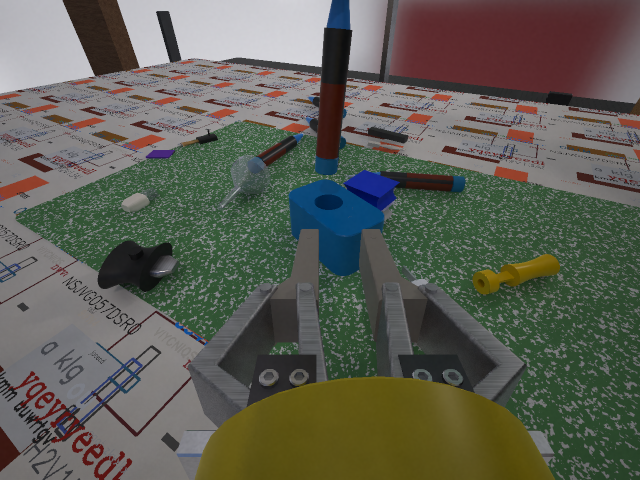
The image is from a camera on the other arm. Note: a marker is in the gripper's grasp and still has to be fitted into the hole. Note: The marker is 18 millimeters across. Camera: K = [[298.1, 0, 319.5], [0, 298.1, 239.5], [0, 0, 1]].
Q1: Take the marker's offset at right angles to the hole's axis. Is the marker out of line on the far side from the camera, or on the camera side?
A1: On the far side from the camera, 6 mm.
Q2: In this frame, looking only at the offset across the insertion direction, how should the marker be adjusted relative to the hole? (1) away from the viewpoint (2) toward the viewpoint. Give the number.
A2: 2
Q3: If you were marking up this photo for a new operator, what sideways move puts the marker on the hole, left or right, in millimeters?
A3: Right, 3 mm
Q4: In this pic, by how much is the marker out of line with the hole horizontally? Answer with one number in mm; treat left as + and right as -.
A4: +3 mm
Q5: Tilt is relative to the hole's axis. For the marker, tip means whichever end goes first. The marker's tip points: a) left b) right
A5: a
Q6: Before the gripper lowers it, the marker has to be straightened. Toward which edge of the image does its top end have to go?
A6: Left
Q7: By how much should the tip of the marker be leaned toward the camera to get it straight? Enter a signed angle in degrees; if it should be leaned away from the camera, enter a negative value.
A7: -6.1°
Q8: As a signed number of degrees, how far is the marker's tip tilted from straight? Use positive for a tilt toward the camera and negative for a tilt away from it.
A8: +6.1°
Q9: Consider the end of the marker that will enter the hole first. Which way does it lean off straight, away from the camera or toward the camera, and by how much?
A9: Toward the camera, 6.1°
